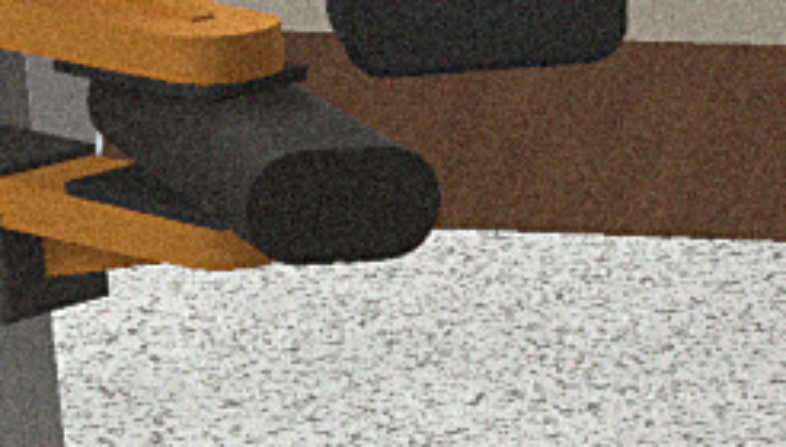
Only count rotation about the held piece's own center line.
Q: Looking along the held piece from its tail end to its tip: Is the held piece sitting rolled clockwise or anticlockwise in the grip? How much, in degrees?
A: Anticlockwise, 5°
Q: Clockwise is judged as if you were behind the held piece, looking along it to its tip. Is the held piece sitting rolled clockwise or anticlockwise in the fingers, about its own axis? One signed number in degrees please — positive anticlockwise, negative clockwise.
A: 5
